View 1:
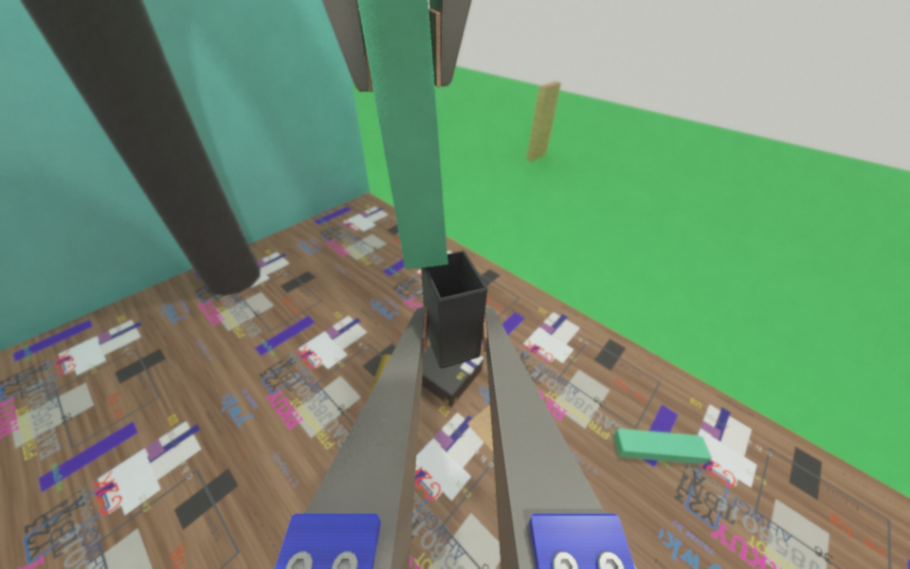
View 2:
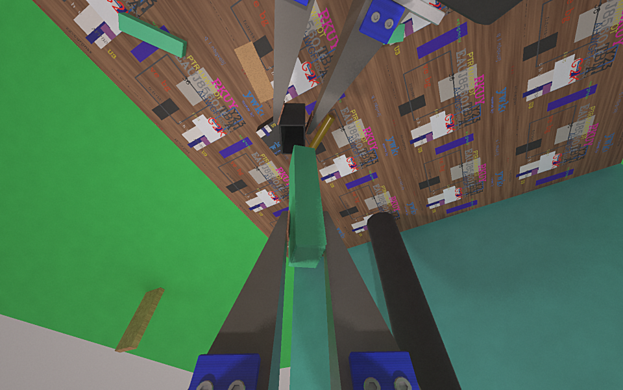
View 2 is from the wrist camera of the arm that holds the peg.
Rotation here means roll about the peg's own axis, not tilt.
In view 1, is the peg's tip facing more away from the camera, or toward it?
away
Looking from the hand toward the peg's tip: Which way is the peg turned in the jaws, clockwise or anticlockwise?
clockwise
